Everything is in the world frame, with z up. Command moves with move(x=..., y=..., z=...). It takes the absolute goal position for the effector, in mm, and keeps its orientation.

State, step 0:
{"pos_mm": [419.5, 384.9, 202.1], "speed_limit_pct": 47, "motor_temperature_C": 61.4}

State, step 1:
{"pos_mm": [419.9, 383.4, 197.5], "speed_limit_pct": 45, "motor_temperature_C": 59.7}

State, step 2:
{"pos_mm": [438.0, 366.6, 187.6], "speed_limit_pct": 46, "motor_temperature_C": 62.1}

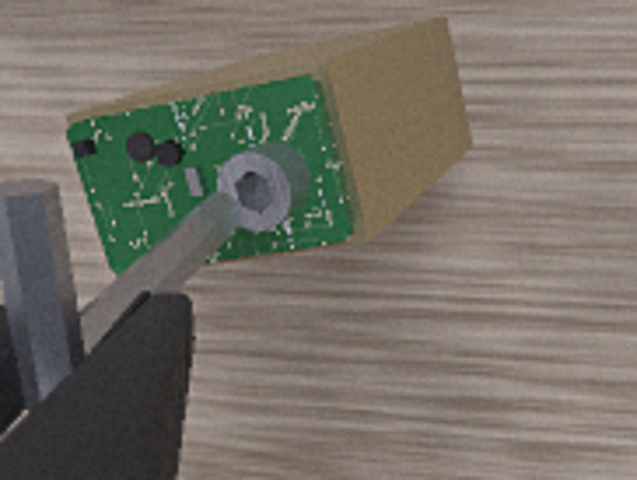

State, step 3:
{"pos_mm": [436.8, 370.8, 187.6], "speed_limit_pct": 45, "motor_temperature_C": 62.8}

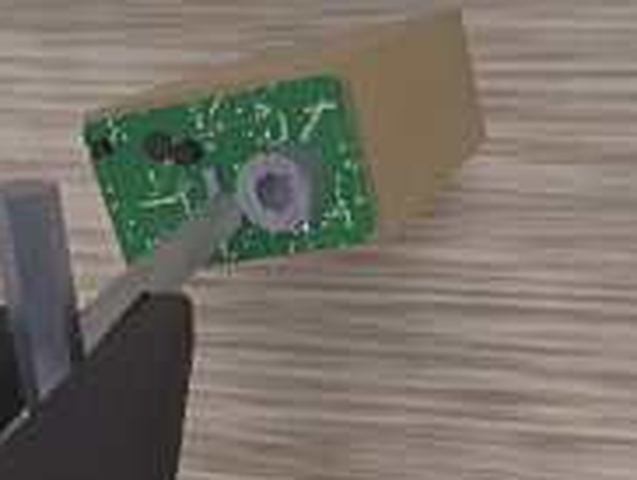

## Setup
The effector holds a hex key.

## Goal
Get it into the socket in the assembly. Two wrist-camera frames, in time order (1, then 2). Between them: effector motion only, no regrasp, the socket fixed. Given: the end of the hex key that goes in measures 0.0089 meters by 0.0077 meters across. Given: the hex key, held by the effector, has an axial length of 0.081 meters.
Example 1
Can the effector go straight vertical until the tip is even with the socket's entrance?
move(x=436.8, y=370.8, z=176.8)
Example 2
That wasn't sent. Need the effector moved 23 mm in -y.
move(x=436.8, y=347.8, z=187.6)
